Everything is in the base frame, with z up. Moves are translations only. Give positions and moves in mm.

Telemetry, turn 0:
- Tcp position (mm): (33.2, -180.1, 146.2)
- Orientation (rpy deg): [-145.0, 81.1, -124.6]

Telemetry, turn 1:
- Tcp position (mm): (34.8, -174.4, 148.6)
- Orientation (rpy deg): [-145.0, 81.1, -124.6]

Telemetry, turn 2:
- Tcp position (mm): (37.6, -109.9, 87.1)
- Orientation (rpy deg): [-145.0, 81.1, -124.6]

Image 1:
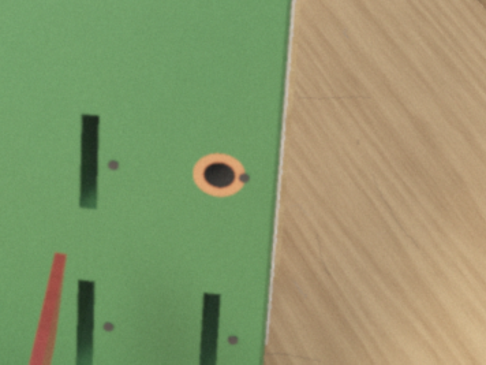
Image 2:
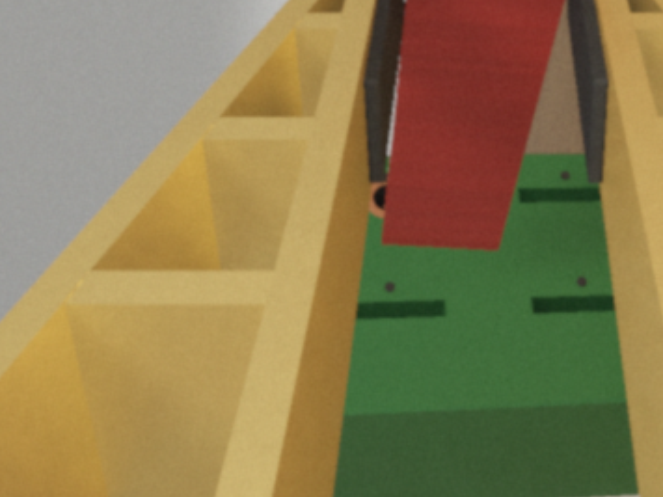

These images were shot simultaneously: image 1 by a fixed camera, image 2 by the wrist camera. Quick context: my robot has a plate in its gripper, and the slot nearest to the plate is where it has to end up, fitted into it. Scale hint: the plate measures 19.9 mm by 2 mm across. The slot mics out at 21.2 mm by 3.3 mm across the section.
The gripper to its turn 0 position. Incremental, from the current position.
(-4.4, -70.2, 59.1)
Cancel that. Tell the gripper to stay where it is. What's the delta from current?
(0.0, 0.0, 0.0)
